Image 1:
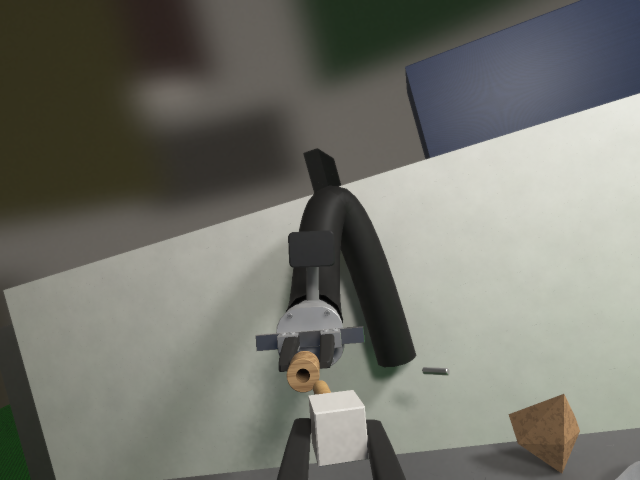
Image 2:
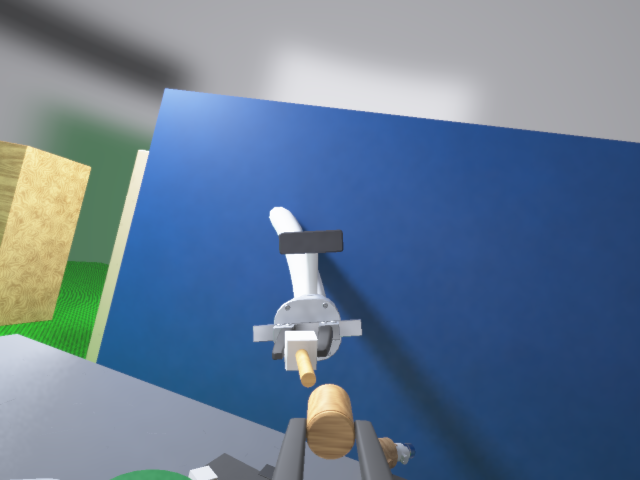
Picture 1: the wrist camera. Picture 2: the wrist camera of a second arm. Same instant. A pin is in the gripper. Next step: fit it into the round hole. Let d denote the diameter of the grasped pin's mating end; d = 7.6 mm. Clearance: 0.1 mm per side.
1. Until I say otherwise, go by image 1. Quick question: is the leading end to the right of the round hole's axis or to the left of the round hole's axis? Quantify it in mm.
right, 9.9 mm
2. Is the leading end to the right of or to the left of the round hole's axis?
right
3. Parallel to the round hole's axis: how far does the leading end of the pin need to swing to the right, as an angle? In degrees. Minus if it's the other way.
8
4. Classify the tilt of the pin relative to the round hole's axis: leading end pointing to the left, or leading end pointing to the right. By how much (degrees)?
left, 8 degrees
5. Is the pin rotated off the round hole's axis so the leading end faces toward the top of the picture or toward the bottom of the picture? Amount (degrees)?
up, 1 degree
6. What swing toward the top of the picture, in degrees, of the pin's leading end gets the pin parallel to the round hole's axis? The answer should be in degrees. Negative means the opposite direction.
-1
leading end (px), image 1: x=320, y=388
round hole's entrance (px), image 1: x=303, y=375
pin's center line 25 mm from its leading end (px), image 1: x=328, y=406
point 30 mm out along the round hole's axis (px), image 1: x=299, y=391
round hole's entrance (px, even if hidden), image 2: x=329, y=404
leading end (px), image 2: x=308, y=379
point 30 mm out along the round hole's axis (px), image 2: x=328, y=374
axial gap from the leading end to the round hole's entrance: 24.6 mm
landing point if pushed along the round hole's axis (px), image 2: x=306, y=404
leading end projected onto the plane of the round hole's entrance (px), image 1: x=320, y=375
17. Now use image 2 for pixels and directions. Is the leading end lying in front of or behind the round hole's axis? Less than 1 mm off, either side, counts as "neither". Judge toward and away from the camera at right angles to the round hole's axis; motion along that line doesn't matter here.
neither
